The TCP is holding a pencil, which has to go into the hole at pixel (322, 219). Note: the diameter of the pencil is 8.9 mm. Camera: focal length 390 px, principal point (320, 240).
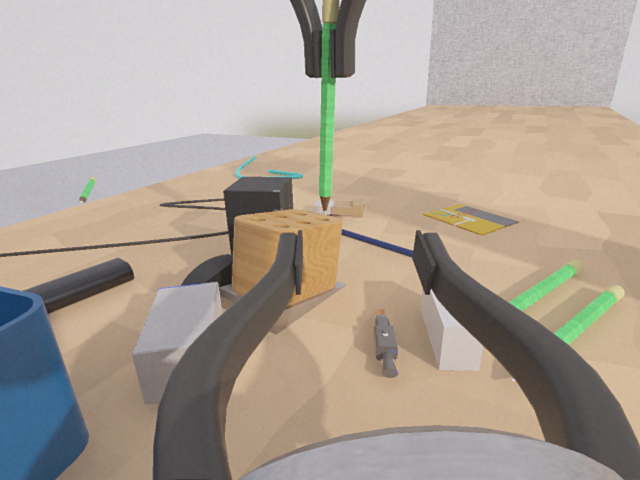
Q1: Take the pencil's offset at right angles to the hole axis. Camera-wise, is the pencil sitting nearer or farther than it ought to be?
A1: farther

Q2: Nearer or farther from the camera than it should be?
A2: farther

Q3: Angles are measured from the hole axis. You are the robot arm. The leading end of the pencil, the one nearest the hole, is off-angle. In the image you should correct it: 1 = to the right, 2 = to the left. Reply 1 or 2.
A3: 2

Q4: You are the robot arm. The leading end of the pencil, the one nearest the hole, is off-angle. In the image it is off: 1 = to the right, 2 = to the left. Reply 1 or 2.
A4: 1

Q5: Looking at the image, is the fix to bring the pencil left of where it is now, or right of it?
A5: The fix is to bring it left.

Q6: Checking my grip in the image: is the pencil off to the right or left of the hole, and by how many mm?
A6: Right, 1.4 mm

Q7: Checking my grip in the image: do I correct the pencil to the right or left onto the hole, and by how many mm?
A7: Left, 1.4 mm

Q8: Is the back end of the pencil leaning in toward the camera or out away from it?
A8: toward

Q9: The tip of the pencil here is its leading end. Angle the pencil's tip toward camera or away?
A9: toward
